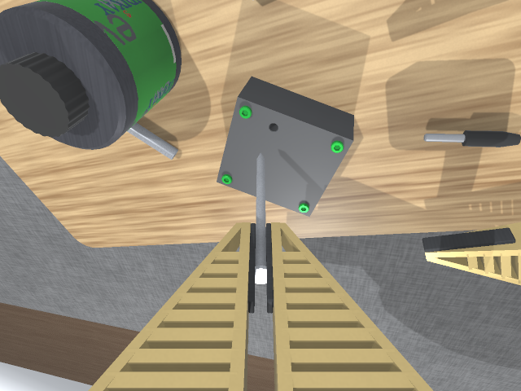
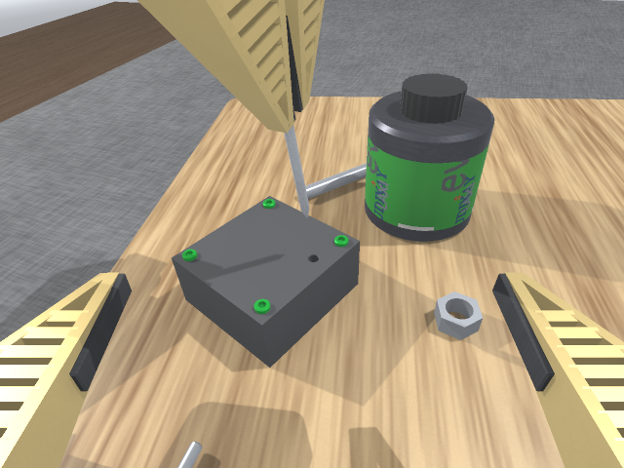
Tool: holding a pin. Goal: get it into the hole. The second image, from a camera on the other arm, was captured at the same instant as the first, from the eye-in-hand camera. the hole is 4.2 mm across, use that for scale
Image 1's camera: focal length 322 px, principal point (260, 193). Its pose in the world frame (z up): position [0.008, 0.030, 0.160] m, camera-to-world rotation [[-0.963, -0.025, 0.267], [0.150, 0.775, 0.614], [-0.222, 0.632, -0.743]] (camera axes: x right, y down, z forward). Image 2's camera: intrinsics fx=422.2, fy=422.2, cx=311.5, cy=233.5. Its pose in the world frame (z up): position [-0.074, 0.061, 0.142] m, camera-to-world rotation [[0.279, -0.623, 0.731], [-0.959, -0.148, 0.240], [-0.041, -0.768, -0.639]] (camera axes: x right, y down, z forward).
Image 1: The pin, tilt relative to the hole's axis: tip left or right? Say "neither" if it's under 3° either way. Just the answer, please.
left

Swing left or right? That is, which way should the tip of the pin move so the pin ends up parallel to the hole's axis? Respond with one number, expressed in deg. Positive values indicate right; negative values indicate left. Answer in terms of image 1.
12

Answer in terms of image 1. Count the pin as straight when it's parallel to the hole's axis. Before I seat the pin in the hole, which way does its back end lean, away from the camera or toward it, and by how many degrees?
Toward the camera, by 5 degrees.

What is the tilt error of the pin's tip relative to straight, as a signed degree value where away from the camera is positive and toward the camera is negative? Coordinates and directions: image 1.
+5°

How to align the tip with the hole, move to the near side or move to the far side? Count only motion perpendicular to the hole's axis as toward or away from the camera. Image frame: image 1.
near side

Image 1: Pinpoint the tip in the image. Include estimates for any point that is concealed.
(260, 153)

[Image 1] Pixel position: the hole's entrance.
(273, 127)

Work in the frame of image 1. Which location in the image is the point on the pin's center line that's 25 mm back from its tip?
(260, 189)

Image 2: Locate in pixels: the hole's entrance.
(313, 258)

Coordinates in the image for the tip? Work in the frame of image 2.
(307, 217)

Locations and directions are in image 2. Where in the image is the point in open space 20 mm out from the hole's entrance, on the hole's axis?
(311, 218)

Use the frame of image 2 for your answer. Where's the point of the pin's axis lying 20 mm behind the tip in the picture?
(299, 179)

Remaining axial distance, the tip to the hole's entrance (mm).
18.3 mm

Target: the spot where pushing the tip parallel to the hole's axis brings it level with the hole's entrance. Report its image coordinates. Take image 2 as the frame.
(309, 253)

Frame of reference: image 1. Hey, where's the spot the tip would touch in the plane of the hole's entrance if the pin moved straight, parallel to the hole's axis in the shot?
(269, 132)
